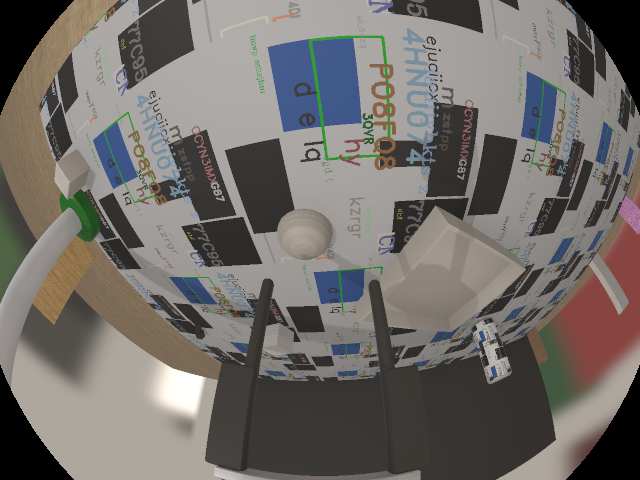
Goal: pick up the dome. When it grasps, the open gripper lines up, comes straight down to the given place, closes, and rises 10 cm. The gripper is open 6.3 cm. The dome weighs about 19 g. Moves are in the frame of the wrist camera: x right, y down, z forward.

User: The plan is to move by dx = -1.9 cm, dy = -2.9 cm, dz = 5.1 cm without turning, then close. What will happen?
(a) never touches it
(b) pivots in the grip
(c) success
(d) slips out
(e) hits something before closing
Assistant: c

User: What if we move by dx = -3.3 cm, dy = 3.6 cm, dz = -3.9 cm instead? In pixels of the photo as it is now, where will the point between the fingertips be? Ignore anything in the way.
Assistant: [260, 360]

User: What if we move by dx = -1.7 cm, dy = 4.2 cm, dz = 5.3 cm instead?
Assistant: [302, 316]
